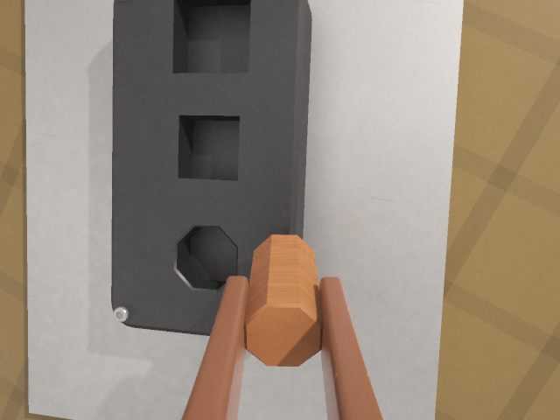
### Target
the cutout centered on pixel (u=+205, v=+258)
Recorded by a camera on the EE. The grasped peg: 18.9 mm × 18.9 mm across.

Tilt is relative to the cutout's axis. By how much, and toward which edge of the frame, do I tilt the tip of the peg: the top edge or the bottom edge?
19° toward the bottom edge
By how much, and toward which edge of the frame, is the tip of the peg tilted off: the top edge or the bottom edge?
19° toward the top edge
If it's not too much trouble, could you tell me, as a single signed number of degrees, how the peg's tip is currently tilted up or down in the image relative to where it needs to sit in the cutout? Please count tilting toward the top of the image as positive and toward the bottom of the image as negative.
+19°
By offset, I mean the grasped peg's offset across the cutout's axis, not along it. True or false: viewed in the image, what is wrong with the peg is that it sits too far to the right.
True
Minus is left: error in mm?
28.8 mm
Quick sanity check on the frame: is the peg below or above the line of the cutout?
Above
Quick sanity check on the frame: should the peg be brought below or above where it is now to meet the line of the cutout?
Below
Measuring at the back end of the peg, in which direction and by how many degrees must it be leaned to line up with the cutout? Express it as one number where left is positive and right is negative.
+9°
